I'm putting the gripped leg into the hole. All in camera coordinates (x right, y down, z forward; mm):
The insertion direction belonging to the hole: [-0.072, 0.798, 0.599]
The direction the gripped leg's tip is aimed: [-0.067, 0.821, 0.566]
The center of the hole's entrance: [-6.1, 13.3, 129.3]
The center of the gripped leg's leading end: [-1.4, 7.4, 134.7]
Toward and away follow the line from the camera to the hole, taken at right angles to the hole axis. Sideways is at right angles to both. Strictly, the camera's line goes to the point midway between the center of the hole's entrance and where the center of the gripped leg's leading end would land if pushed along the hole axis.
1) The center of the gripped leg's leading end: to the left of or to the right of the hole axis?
right

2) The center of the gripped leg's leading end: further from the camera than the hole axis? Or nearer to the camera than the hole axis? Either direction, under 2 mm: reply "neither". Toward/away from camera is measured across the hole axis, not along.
further

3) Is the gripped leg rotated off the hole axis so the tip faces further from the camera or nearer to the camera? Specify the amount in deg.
nearer, 2°
